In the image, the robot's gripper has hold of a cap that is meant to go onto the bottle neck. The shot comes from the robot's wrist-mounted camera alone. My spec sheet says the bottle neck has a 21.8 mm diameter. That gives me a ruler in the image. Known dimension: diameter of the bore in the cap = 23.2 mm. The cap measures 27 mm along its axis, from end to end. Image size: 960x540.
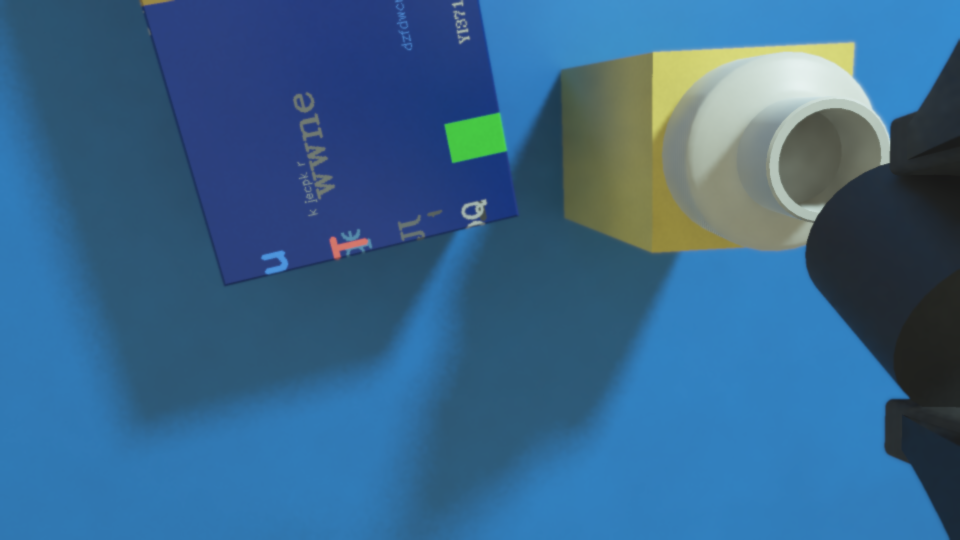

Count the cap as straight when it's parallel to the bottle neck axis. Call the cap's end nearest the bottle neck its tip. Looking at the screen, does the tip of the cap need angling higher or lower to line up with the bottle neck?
Lower
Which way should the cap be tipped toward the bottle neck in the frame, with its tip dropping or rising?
dropping
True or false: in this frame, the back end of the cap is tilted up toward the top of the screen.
False
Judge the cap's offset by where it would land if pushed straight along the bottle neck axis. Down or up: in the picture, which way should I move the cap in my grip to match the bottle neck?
up
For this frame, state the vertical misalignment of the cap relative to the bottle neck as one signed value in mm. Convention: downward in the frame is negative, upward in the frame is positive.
-9.9 mm
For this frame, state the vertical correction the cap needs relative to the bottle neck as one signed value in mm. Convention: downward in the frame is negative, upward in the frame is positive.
+9.9 mm
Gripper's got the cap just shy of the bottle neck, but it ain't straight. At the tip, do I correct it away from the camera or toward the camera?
Away
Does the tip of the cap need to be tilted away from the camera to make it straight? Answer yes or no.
yes
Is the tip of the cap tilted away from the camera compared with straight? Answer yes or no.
no
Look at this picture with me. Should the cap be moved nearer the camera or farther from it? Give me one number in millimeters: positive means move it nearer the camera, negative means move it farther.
+7.6 mm
